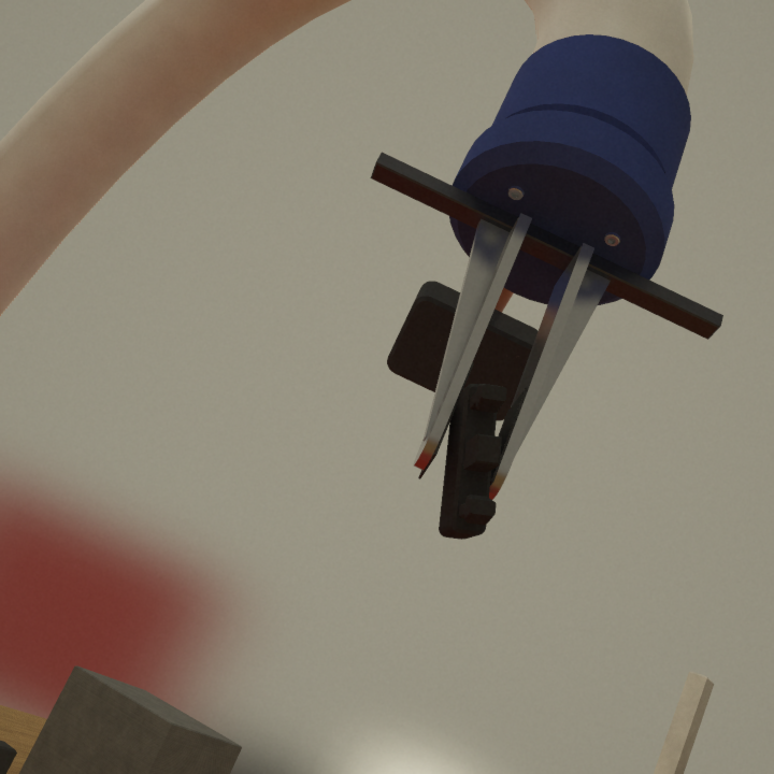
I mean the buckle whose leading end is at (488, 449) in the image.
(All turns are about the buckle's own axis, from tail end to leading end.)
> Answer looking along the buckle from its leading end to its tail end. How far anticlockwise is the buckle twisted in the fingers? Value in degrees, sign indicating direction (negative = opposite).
18.0

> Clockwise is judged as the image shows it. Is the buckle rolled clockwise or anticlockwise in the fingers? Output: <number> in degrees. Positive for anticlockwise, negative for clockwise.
18.0

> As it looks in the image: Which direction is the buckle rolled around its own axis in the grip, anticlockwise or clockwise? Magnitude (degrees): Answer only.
anticlockwise, 18.0°
